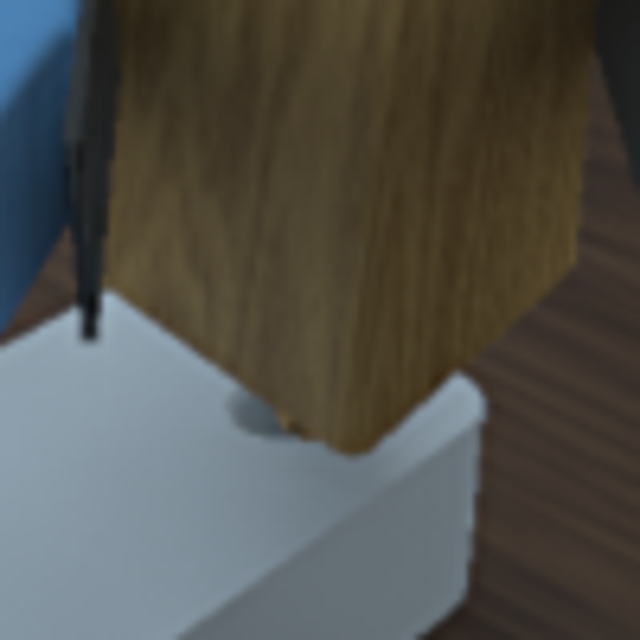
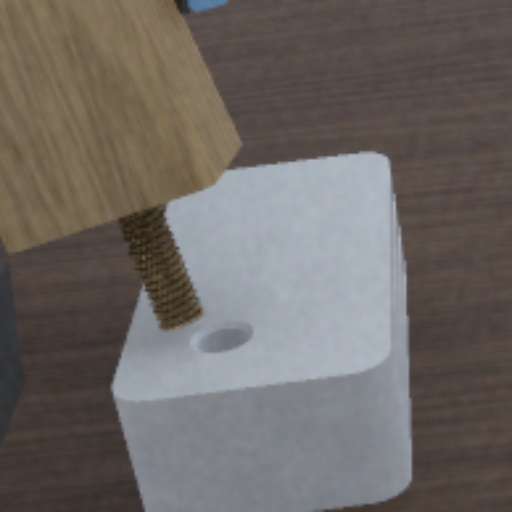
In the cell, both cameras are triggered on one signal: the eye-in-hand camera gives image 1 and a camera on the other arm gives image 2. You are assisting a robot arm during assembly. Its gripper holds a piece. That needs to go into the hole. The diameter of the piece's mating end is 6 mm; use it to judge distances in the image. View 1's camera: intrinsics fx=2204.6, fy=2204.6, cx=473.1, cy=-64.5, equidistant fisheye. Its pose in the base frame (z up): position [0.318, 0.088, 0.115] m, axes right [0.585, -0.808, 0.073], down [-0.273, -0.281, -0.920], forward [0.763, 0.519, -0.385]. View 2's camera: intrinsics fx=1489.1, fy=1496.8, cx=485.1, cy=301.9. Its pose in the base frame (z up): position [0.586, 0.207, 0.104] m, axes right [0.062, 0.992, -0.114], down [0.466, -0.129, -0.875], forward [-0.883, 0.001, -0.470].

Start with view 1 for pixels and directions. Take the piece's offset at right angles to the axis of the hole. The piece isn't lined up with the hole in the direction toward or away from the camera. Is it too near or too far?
Too near
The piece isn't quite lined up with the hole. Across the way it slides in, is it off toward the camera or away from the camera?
toward
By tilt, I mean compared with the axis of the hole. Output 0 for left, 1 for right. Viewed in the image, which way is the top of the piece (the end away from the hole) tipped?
1
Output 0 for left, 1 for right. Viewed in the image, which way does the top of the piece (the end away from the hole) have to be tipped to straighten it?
0
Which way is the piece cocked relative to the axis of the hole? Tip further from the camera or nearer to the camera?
further
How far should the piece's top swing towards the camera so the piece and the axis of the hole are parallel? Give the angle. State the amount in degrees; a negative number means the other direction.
-15
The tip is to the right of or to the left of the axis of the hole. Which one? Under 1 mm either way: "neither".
right
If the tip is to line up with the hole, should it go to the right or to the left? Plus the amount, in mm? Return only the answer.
left, 2.8 mm
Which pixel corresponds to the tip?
[314, 414]
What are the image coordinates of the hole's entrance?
[276, 408]
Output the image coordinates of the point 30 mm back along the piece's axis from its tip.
[346, 119]
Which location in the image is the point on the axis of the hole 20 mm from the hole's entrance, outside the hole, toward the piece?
[285, 179]
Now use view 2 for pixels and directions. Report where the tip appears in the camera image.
[182, 321]
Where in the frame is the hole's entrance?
[222, 336]
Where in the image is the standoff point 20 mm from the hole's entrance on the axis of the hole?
[188, 187]
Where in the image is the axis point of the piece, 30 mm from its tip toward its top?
[87, 89]
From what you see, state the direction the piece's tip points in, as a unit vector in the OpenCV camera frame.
[0.31, 0.90, 0.29]
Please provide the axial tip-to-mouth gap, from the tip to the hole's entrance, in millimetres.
2.2 mm
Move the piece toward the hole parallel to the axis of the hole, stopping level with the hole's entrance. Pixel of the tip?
[186, 337]
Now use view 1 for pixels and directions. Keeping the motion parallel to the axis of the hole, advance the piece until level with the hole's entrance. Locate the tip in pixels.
[313, 438]
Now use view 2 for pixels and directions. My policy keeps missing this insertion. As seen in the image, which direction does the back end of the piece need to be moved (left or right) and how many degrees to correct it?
Right, 9 degrees
